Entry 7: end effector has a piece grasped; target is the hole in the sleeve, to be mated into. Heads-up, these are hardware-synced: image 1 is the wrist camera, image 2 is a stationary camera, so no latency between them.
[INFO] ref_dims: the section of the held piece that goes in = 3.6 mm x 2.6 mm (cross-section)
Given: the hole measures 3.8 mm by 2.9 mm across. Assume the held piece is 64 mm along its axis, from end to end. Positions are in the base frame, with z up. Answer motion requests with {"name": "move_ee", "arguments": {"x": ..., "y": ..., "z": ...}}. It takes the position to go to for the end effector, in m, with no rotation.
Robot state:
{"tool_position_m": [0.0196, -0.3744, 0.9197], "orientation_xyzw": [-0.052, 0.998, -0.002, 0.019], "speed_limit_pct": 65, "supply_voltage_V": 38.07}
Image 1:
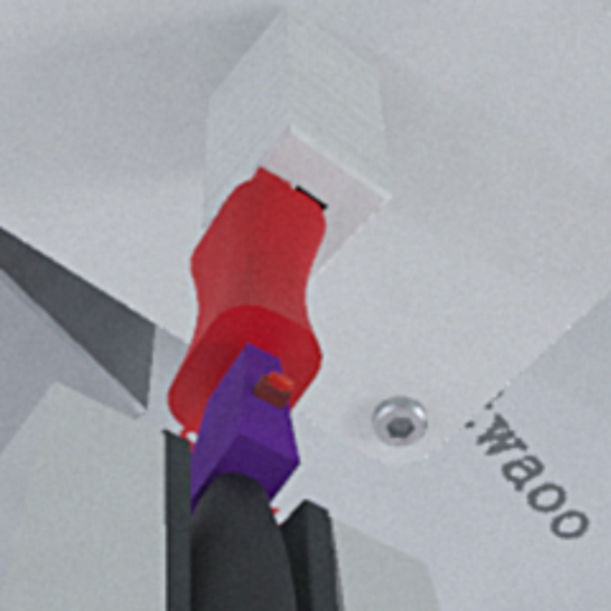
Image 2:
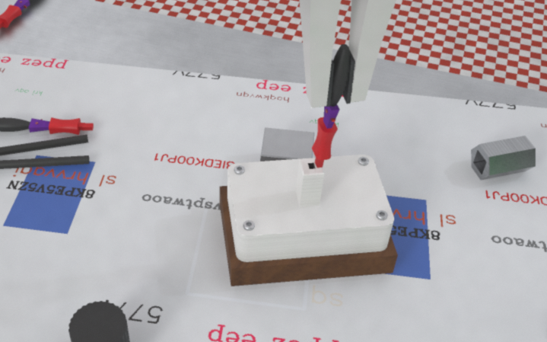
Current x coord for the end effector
0.0196
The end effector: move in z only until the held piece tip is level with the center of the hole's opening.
{"name": "move_ee", "arguments": {"x": 0.0196, "y": -0.3744, "z": 0.9195}}
